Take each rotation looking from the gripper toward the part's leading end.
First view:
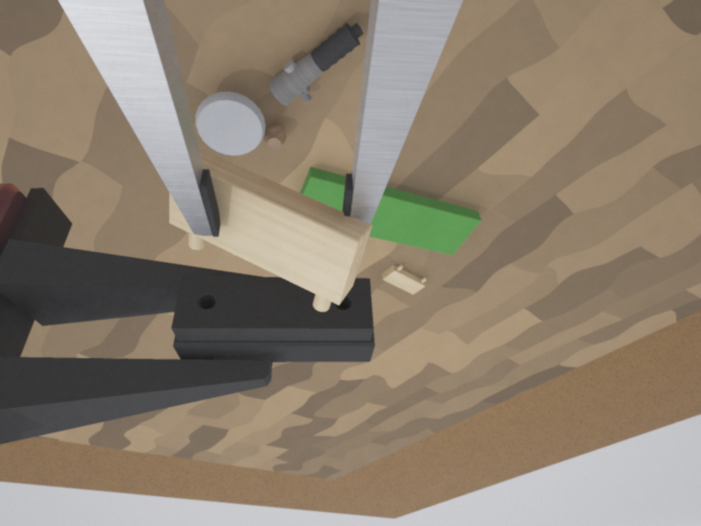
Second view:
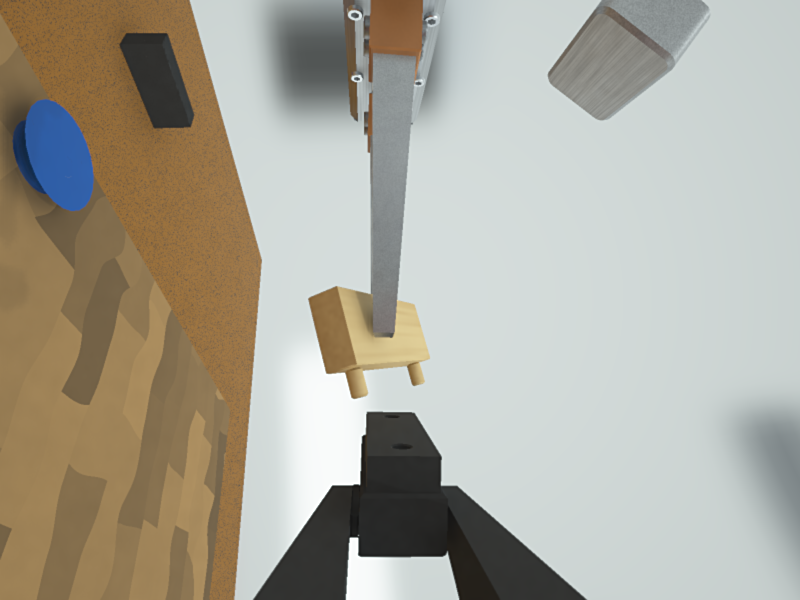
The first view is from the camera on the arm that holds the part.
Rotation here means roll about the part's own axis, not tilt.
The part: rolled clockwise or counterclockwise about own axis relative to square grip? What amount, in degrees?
clockwise, 27°
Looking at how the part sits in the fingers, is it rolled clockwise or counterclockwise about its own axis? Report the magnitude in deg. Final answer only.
clockwise, 27°
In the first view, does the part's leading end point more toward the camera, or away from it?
away
